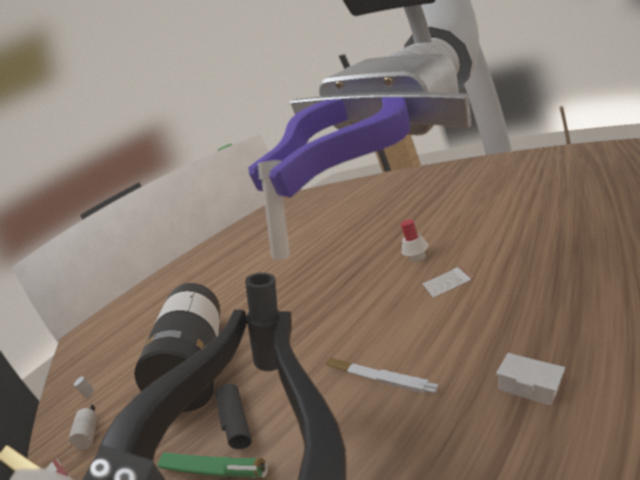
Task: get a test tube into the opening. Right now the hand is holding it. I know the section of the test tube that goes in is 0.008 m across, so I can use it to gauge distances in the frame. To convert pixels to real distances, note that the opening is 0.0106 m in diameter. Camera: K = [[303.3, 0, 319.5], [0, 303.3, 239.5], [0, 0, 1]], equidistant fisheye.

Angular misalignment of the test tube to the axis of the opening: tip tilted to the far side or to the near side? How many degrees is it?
Near side, 11°
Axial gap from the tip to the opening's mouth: 11 mm
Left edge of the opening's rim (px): (248, 280)
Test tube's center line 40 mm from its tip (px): (270, 166)
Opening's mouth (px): (260, 279)
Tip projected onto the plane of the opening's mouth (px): (282, 279)
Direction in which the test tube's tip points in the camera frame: [0.10, 0.98, 0.19]
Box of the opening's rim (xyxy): [248, 274, 271, 285]
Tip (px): (281, 257)
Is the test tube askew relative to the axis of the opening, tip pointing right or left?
Right
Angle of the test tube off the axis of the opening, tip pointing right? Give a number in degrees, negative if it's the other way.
4
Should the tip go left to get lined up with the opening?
Yes
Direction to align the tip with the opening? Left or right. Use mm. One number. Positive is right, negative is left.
-10
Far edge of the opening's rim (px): (260, 274)
